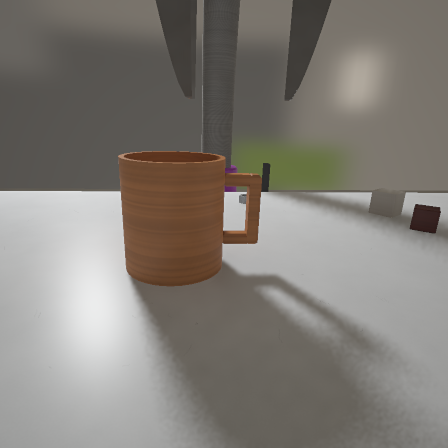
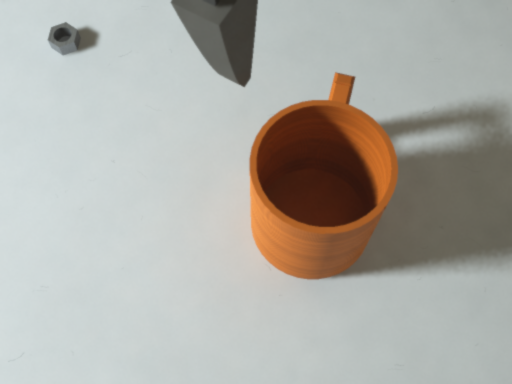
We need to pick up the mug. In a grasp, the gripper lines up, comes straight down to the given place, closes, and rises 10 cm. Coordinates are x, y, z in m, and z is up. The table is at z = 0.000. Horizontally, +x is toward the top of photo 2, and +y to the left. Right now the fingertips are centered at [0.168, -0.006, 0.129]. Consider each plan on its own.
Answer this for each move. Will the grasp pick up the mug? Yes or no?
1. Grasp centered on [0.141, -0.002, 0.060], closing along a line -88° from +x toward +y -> No
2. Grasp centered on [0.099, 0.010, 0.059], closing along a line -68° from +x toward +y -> Yes
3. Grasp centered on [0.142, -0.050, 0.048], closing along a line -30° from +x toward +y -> Yes
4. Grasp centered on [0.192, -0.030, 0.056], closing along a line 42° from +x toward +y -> No
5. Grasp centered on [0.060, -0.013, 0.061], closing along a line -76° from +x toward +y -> No
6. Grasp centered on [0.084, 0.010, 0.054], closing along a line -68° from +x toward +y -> Yes
